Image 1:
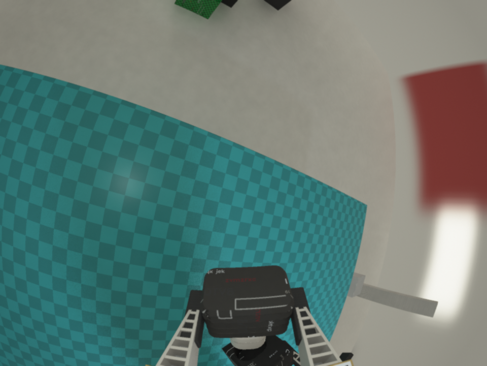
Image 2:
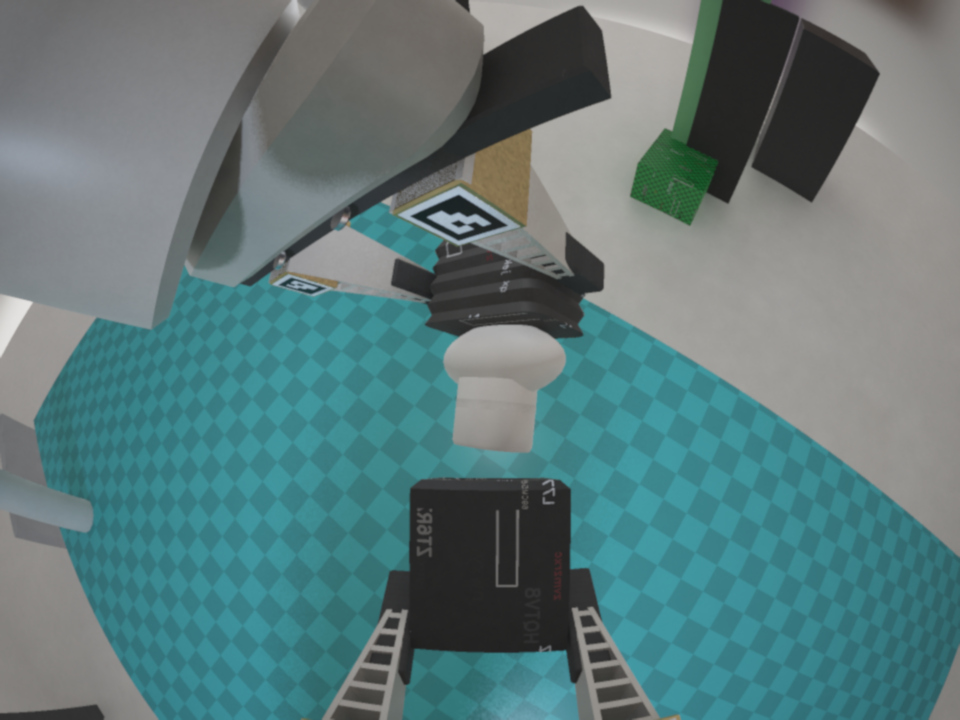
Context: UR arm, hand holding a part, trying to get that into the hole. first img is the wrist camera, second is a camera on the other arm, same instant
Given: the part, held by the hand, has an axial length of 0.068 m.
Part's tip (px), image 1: (247, 338)
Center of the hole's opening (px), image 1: (249, 346)
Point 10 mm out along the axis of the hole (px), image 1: (247, 341)
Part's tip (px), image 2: (491, 447)
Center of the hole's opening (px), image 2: (485, 478)
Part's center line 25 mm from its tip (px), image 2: (498, 368)
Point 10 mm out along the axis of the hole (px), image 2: (485, 446)
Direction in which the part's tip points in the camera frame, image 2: [-0.10, 0.98, -0.14]
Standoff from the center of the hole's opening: 9.8 mm
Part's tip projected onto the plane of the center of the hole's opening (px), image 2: (490, 478)
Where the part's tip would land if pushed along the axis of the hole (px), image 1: (249, 343)
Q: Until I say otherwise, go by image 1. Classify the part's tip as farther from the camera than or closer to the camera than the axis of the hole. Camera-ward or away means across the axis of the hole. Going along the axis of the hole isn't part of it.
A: Farther
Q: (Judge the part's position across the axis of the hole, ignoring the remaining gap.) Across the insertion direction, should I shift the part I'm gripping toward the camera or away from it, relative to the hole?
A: I should shift it toward the camera.
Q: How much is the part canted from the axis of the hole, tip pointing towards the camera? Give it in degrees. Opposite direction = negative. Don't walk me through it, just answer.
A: -5
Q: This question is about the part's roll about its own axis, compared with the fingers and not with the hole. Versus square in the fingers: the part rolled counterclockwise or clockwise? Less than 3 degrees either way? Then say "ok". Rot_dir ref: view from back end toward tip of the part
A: ok
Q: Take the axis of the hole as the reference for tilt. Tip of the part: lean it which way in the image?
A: Right
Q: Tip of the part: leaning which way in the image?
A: Left
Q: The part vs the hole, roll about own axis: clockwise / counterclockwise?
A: Clockwise
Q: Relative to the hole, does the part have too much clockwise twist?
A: Yes.
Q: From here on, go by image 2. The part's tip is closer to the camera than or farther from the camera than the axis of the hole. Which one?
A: Farther
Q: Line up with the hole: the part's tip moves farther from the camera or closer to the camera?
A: Closer
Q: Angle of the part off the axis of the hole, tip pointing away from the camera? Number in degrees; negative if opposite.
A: +8
